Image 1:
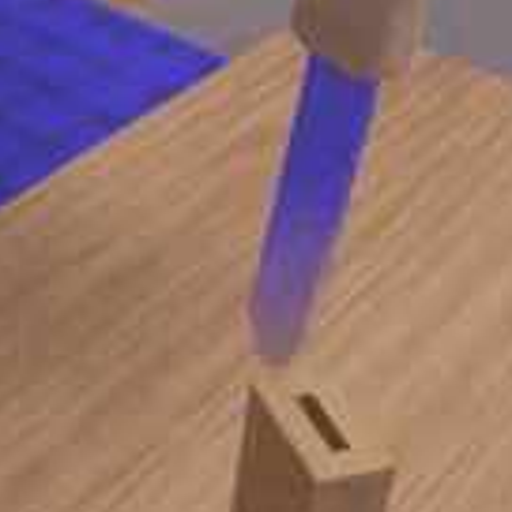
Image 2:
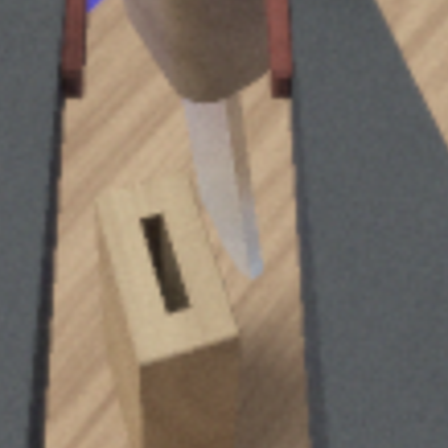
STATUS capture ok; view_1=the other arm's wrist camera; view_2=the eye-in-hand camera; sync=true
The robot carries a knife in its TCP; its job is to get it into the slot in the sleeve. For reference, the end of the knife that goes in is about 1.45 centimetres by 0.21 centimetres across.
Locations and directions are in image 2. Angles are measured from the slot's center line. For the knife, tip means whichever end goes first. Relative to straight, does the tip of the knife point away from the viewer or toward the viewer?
away

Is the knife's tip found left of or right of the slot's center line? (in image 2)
right

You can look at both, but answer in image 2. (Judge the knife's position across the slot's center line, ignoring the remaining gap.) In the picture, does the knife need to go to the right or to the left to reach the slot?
It needs to go to the left.

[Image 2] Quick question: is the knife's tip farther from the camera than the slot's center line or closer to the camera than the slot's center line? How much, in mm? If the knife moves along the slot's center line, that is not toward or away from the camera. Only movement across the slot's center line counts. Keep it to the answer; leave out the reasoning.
closer, 4.2 mm

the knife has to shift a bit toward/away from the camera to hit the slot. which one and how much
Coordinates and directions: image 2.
away, 4.2 mm

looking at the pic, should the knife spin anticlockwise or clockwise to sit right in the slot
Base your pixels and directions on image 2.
clockwise

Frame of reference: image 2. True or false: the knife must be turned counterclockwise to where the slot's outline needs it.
False
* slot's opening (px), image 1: (322, 422)
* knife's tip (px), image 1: (267, 361)
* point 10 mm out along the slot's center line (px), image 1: (330, 379)
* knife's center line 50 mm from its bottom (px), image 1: (332, 113)
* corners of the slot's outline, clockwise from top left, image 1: (293, 396), (312, 392), (351, 449), (332, 452)
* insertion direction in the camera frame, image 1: [-0.01, 0.71, 0.71]
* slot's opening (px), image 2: (164, 262)
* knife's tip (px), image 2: (235, 258)
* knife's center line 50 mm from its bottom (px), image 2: (206, 80)
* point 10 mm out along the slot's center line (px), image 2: (164, 231)
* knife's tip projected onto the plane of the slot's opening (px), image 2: (233, 290)
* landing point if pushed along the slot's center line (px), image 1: (260, 405)
